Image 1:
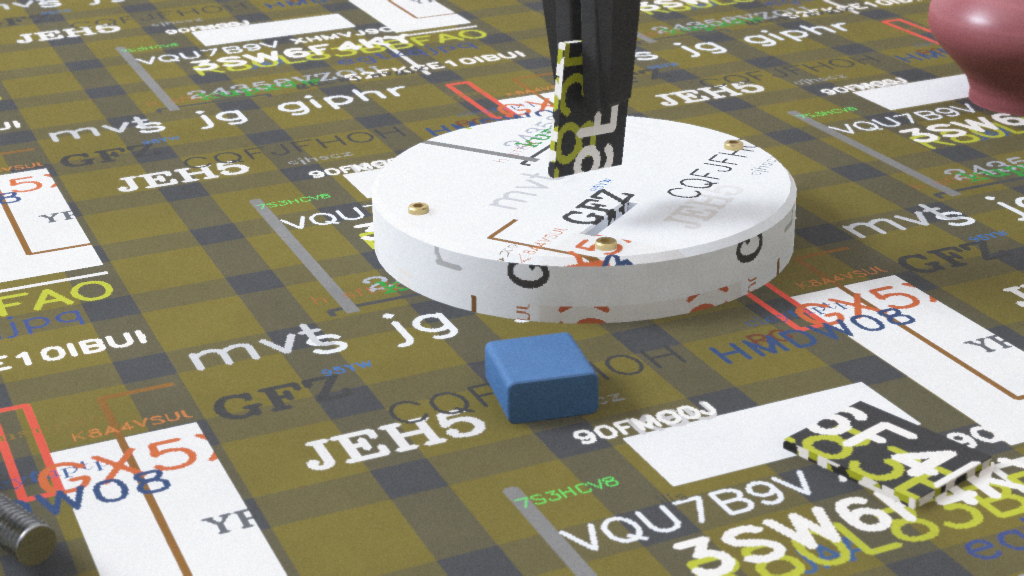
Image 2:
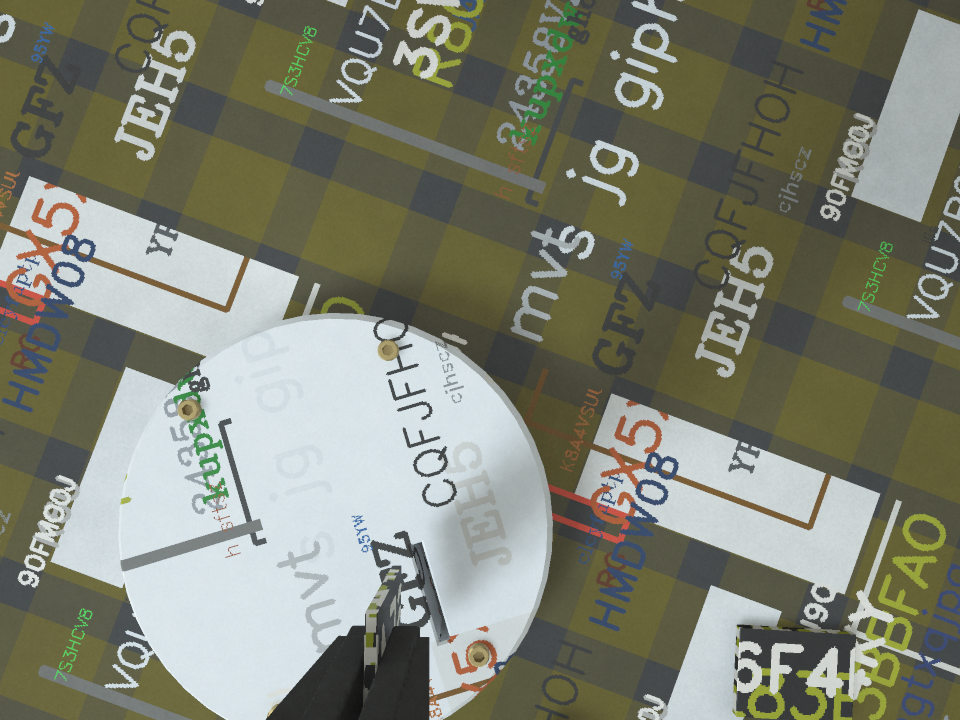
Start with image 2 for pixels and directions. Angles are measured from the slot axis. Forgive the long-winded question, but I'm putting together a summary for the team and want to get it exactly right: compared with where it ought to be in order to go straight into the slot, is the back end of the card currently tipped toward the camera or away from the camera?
Toward
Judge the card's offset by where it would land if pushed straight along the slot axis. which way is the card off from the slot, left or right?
left
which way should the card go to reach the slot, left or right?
right
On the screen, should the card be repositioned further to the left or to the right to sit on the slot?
It should be repositioned further to the right.
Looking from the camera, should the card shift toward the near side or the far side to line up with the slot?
Near side
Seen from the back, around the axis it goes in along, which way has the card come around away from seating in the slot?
Clockwise
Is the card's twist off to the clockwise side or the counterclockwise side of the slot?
clockwise
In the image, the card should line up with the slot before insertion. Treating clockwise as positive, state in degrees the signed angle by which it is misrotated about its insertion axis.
+17°
